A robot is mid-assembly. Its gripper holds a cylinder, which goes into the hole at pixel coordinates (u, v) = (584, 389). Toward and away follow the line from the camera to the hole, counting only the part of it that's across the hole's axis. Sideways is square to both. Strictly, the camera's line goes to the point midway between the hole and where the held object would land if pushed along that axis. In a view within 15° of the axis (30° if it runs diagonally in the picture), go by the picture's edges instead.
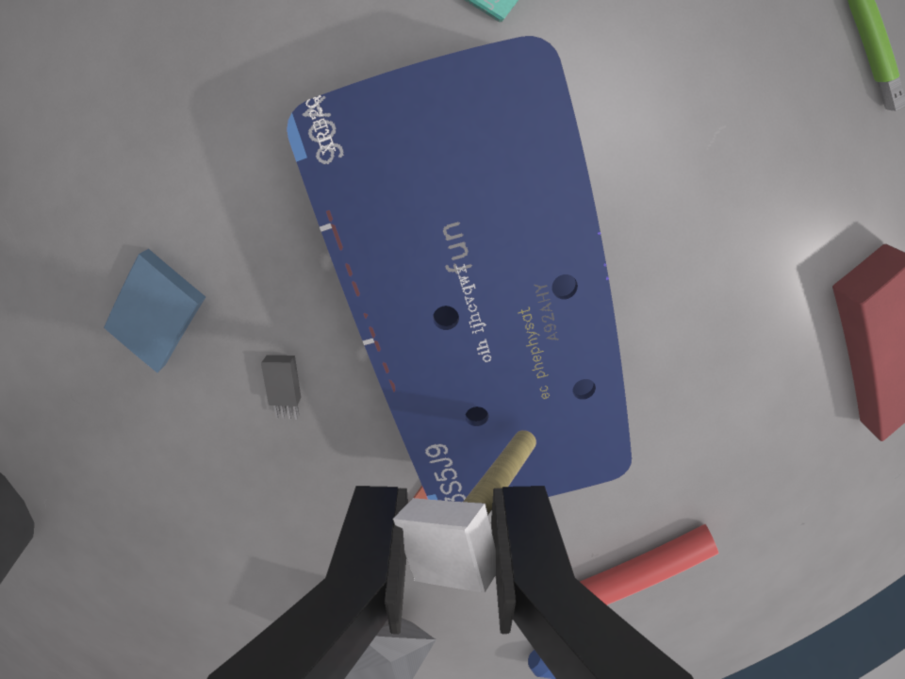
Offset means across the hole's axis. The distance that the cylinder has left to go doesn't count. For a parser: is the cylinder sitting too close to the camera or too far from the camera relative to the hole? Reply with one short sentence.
It is too far from the camera.

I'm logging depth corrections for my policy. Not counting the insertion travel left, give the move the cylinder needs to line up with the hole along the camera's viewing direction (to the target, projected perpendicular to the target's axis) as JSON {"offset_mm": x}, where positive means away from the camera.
{"offset_mm": -3.2}

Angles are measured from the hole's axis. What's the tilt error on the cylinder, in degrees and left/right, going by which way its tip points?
23° right

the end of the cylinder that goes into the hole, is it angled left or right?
right

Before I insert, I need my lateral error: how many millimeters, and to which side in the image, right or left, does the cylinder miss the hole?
20.8 mm, left

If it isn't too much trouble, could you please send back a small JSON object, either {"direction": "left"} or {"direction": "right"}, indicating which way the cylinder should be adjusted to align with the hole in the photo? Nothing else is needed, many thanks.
{"direction": "right"}

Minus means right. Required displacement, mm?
-20.8 mm

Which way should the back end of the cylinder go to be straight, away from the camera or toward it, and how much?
Away from the camera, 16 degrees.

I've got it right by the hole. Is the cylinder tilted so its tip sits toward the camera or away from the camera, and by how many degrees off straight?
Tip away from the camera, 16°

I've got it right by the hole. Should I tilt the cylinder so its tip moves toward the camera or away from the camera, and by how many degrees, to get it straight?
Tip toward the camera, 16°
